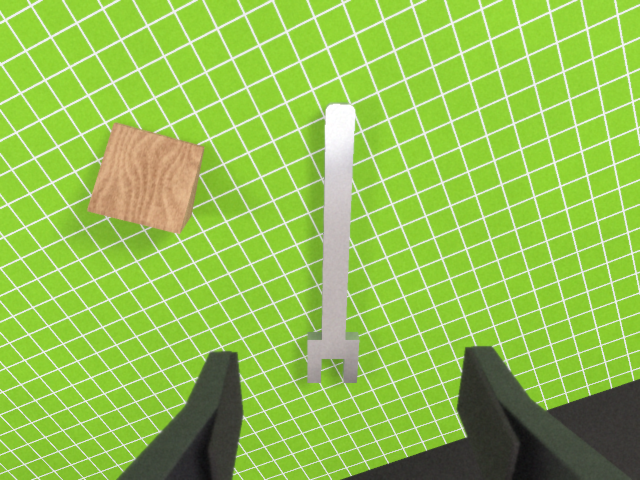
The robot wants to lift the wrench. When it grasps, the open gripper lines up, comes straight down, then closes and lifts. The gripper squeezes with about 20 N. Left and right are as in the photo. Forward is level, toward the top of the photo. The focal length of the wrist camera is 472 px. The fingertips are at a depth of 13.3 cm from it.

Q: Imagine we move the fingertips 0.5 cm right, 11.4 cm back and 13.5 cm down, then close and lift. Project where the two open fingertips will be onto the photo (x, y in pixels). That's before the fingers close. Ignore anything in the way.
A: (289, 379) and (385, 377)

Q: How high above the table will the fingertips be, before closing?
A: 0.2 cm

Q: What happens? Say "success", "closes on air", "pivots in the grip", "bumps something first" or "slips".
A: success
